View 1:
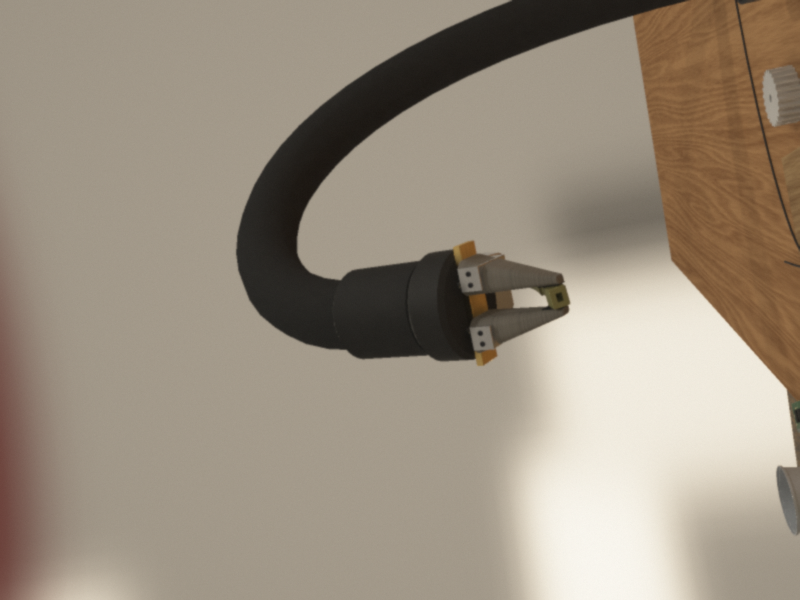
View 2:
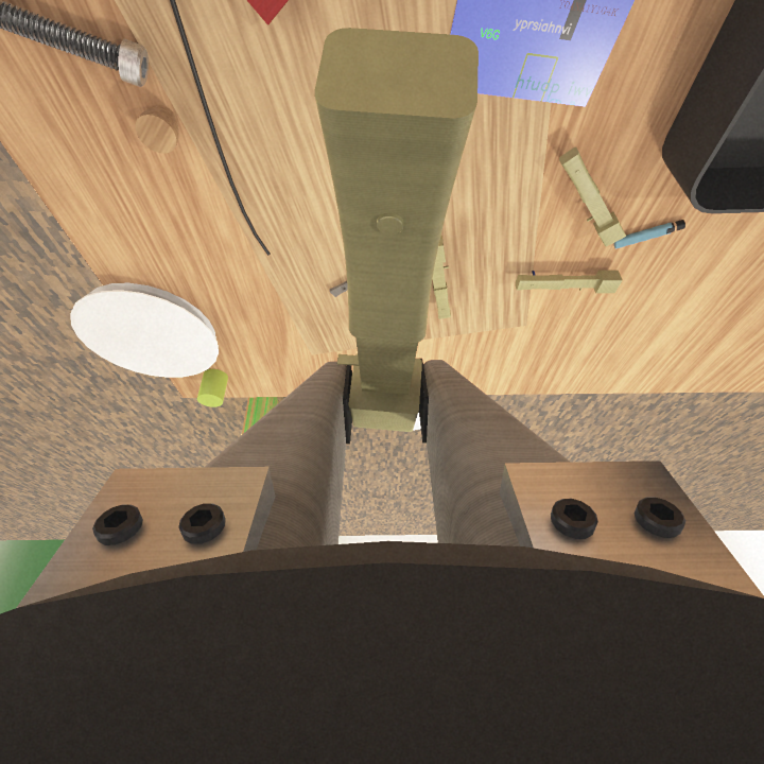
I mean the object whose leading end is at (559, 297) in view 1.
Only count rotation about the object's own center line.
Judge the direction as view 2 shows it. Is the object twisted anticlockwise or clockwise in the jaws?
Clockwise
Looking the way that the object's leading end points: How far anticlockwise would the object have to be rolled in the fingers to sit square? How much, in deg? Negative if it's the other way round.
6
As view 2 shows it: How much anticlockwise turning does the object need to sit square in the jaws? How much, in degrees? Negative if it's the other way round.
6
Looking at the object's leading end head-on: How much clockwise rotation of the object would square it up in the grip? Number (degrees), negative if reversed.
6
